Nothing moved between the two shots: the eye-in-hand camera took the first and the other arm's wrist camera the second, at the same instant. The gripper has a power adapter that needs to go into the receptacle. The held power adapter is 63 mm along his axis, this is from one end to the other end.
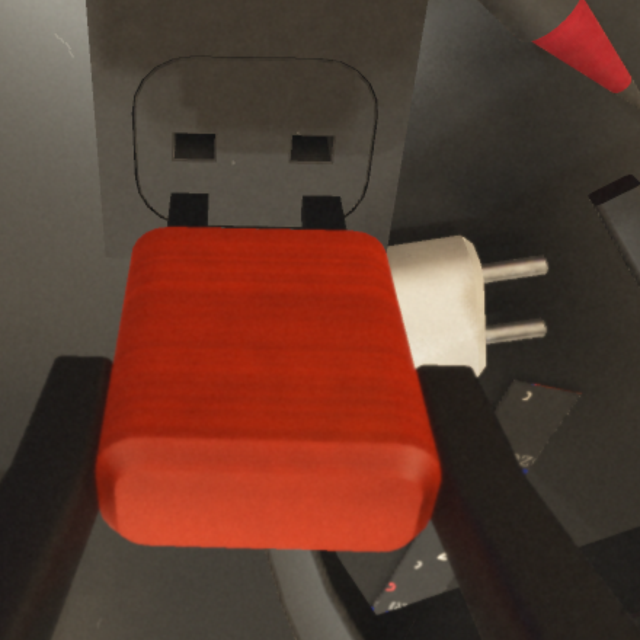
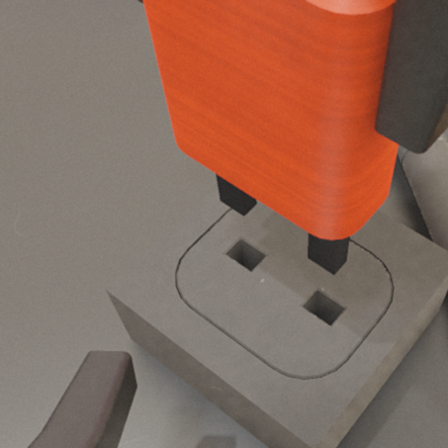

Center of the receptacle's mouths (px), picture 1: x=253, y=148
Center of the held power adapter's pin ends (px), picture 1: x=254, y=202
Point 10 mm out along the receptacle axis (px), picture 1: x=254, y=175
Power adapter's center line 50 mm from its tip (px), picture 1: x=263, y=423
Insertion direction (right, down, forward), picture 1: [0.03, -0.59, 0.81]
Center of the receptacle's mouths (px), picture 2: x=283, y=279
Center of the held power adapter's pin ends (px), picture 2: x=281, y=231
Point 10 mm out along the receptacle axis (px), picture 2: x=283, y=255
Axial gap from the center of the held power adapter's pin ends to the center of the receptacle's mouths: 0.0187 m
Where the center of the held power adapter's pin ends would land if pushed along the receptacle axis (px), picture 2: x=283, y=280
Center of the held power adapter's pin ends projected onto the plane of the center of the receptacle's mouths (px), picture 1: x=252, y=149
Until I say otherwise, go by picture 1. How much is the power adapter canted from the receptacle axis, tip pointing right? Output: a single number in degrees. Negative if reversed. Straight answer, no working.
0
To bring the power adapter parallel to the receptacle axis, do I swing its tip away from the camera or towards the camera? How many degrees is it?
0°
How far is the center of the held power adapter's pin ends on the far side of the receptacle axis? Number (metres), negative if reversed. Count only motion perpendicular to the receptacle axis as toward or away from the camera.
0.0002
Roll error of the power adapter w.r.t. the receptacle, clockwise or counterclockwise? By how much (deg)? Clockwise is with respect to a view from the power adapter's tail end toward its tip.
0°
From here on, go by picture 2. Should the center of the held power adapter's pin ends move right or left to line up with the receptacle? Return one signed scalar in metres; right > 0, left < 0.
0.0002
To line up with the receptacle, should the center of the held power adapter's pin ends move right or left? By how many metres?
Right, 0.0002 m
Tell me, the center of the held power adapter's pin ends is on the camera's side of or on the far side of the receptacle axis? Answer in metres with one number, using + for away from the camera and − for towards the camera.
-0.0002
